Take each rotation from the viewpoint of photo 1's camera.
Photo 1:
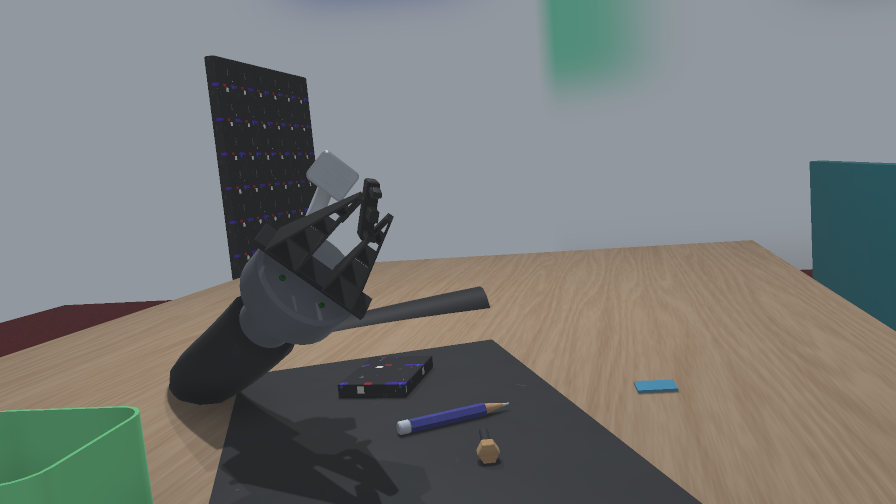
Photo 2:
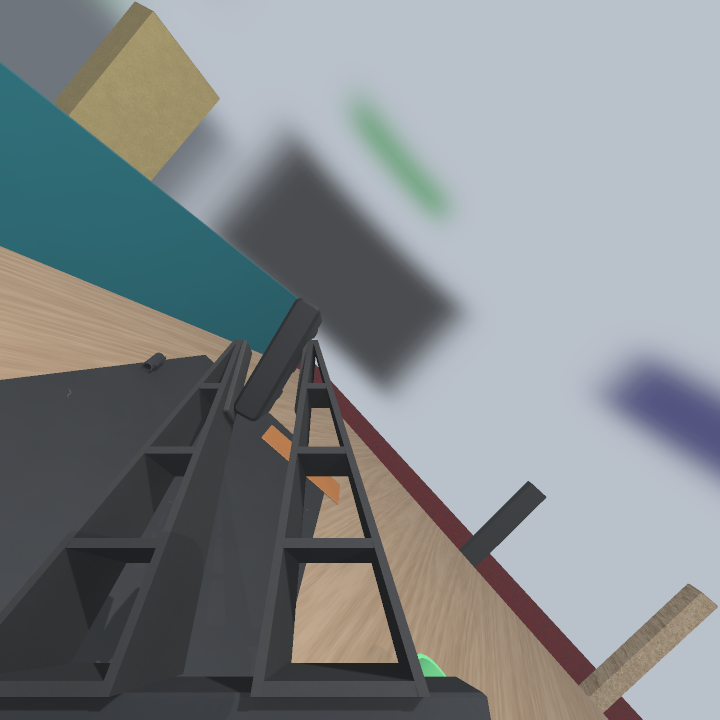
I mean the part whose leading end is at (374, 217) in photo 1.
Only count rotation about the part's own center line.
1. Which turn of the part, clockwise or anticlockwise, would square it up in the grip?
Clockwise
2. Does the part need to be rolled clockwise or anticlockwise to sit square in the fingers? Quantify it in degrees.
30° clockwise
